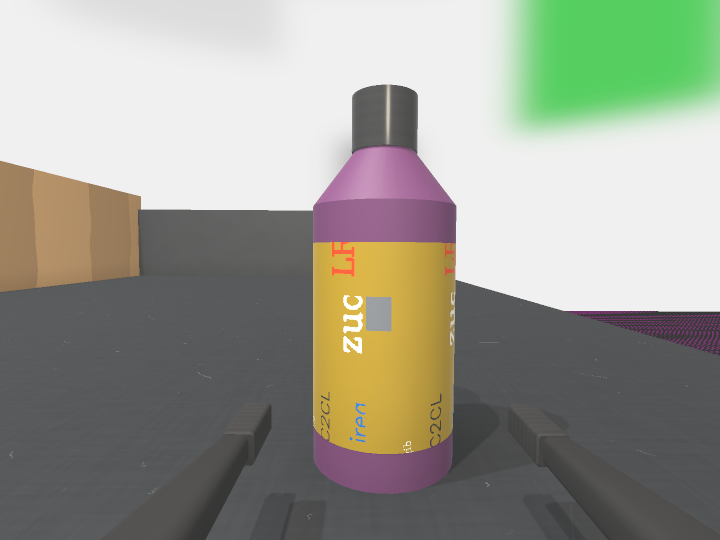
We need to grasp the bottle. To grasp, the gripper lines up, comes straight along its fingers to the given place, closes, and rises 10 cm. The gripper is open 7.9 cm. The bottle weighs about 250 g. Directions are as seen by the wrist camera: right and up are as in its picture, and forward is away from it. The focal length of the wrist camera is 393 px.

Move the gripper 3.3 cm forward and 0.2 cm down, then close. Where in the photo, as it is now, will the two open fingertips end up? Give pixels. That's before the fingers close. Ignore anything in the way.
[288, 391] and [476, 392]

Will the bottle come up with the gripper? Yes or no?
Yes

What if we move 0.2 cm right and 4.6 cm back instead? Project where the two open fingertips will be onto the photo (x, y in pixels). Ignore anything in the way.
[233, 495] and [597, 497]

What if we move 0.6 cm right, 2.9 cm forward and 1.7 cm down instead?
[303, 431] and [496, 432]

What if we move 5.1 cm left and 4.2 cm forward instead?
[176, 381] and [355, 382]

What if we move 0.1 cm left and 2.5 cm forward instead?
[283, 392] and [481, 393]
